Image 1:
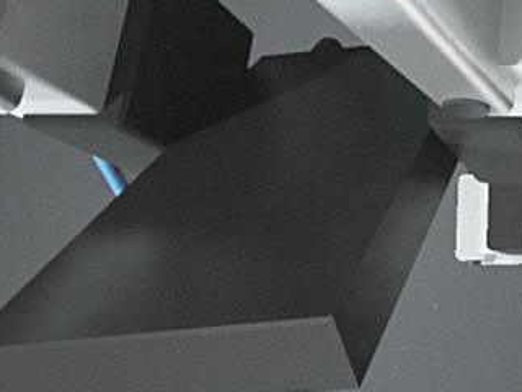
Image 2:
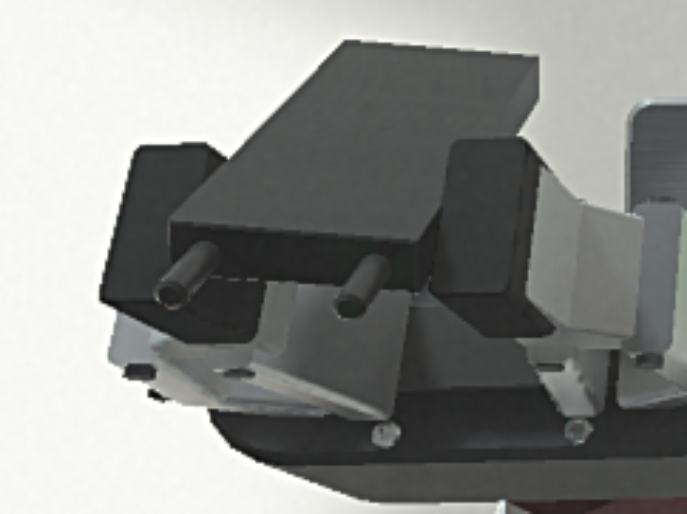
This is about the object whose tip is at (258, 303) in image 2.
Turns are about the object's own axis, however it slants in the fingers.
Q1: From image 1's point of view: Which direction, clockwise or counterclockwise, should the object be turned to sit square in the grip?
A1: clockwise
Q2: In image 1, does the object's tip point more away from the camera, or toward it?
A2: away
